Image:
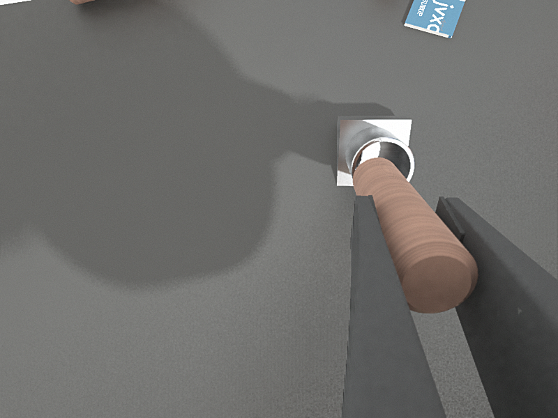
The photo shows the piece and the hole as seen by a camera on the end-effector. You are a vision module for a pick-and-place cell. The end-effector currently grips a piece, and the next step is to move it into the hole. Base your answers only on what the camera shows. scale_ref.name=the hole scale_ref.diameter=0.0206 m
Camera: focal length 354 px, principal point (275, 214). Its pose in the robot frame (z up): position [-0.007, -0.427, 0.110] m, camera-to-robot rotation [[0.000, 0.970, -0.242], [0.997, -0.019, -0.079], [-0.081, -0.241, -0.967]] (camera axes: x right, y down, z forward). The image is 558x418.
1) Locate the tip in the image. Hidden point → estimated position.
(374, 177)
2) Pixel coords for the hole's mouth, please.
(382, 168)
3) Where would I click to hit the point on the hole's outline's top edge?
(386, 141)
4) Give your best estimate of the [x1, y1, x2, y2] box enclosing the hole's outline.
[355, 141, 410, 193]
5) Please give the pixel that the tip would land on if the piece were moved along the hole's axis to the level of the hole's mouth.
(373, 176)
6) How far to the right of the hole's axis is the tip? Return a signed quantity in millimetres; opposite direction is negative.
-2.9
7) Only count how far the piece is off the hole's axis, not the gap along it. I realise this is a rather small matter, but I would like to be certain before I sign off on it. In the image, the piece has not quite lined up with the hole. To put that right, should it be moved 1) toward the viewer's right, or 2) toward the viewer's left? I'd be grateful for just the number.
1
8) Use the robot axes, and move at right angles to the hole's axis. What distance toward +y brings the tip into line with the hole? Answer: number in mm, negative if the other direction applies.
3.1
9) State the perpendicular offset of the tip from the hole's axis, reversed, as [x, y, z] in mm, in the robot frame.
[-2.5, 3.1, 2.0]
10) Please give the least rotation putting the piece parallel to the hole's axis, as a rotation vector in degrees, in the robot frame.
[0, 0, 0]
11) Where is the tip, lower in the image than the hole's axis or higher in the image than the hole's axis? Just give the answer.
lower
